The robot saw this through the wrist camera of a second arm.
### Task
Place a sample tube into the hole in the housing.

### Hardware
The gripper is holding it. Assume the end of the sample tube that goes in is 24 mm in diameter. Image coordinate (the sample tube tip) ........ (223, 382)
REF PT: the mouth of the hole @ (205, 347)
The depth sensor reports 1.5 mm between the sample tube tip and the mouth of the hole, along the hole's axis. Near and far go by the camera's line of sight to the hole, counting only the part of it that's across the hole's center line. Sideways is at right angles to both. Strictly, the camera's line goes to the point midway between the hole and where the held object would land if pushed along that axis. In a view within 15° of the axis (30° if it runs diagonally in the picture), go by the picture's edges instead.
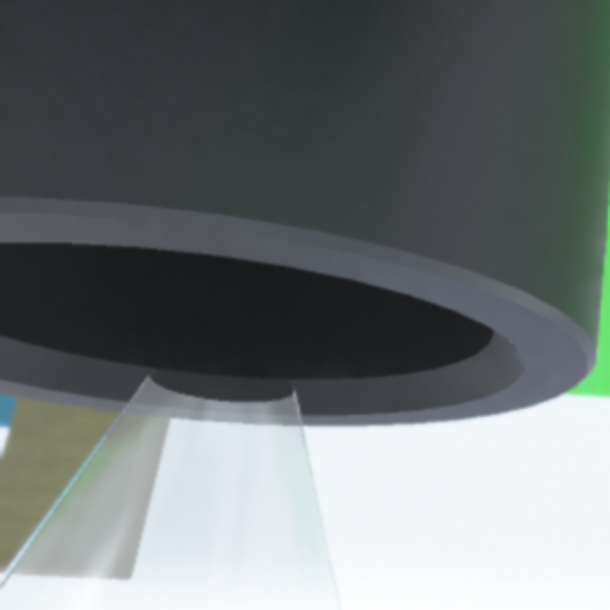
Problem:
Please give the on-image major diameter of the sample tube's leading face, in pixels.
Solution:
145
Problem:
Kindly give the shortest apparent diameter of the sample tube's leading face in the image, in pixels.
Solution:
36
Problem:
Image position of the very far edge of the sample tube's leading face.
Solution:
(227, 365)
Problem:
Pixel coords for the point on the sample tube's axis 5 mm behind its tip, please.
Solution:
(200, 491)
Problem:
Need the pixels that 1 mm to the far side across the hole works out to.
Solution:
5.3
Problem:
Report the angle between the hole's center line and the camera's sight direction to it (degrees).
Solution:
76
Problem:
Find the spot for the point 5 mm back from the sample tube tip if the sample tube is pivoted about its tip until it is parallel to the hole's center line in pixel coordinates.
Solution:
(201, 496)
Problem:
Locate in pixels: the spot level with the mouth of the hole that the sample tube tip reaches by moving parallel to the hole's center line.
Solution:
(230, 348)
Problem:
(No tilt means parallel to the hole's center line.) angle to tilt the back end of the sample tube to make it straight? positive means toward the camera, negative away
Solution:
+28°
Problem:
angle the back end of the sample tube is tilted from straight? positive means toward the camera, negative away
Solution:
-28°
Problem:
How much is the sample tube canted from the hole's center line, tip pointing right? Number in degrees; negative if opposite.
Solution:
1
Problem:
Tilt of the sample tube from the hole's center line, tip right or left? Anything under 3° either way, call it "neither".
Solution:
neither
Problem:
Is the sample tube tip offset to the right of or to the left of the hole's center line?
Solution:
Right
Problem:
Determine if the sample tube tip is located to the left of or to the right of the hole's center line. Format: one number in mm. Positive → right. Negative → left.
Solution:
1.0
